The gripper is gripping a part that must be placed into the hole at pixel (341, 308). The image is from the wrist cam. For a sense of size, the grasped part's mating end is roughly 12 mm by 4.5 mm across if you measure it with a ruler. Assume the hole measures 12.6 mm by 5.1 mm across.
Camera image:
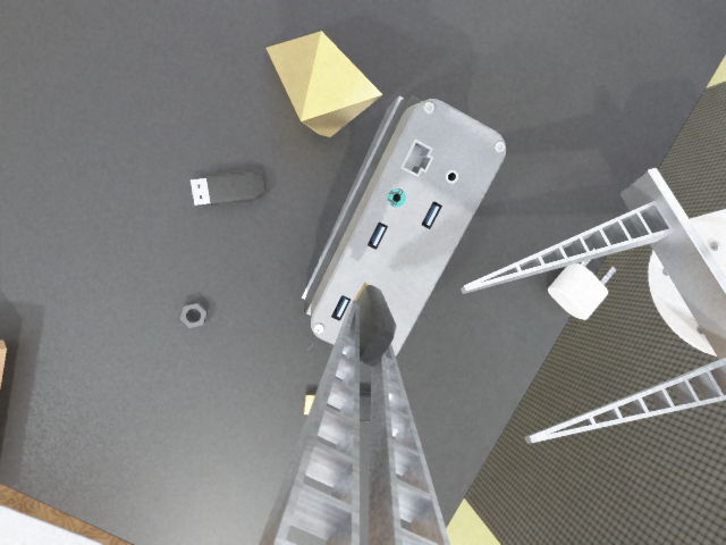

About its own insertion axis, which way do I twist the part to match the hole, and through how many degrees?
Counterclockwise, through 5 degrees.
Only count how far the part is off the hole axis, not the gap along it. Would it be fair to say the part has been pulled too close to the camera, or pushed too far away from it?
pulled
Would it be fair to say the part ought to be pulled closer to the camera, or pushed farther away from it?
pushed
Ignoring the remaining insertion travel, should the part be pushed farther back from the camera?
Yes.
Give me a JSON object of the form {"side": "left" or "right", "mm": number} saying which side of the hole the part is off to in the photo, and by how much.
{"side": "right", "mm": 10.5}
